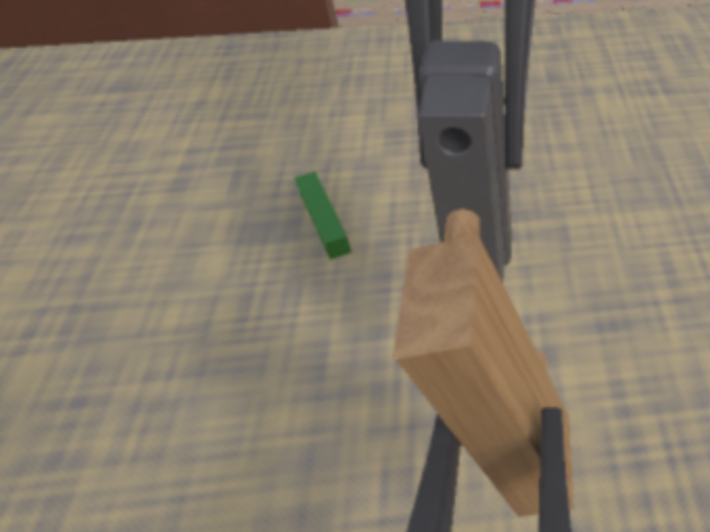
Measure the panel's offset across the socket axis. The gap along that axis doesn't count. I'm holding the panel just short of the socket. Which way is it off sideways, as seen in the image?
Right.
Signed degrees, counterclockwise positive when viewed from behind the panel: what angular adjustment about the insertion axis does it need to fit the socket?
-14.9
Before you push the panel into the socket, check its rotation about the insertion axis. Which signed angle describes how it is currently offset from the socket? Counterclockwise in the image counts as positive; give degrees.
+14.9°
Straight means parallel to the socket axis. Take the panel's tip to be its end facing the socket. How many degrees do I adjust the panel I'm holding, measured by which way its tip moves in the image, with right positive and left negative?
2.1°
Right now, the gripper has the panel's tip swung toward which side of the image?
Left
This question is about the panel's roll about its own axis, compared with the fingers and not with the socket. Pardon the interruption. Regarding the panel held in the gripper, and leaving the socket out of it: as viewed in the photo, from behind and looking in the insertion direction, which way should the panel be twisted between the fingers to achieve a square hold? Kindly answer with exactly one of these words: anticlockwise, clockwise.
clockwise
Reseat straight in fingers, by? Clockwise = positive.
+14.9°
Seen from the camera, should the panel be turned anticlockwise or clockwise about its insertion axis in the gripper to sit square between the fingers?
Clockwise
